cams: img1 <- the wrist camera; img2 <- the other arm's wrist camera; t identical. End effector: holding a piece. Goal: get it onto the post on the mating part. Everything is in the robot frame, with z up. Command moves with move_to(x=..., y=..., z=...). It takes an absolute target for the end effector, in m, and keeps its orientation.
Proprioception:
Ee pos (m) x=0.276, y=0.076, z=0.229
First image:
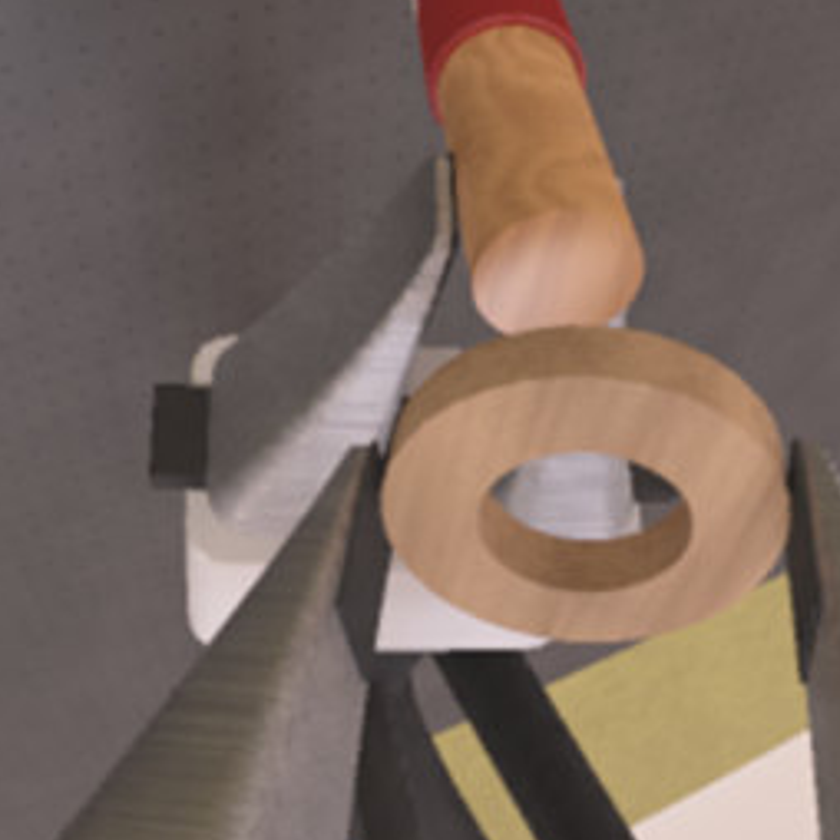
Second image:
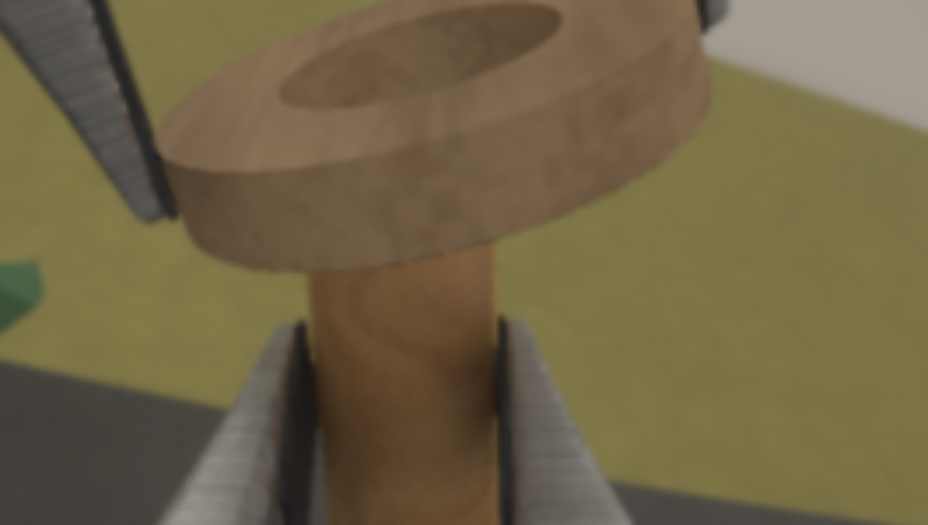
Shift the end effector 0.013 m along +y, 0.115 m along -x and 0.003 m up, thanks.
move_to(x=0.161, y=0.089, z=0.232)
